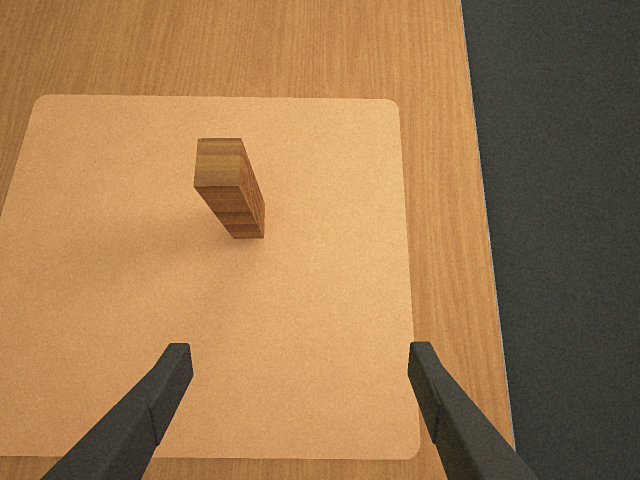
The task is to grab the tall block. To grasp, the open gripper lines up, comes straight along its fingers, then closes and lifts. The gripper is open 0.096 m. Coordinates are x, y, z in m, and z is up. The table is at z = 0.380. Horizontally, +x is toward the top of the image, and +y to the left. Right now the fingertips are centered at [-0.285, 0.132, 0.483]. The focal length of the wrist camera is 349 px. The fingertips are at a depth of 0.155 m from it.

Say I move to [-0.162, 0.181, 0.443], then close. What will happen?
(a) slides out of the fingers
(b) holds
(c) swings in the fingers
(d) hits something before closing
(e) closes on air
b

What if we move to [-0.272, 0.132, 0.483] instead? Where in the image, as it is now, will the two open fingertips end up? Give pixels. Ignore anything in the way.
[195, 328] and [406, 327]

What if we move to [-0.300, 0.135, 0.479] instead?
[184, 395] and [401, 393]

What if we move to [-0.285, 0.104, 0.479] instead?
[257, 359] and [468, 358]

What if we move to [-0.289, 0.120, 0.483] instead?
[217, 369] and [435, 368]

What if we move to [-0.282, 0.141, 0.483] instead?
[172, 352] and [388, 351]

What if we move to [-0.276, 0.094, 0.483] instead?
[278, 338] and [489, 337]

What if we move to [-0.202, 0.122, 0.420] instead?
[251, 228] and [391, 228]
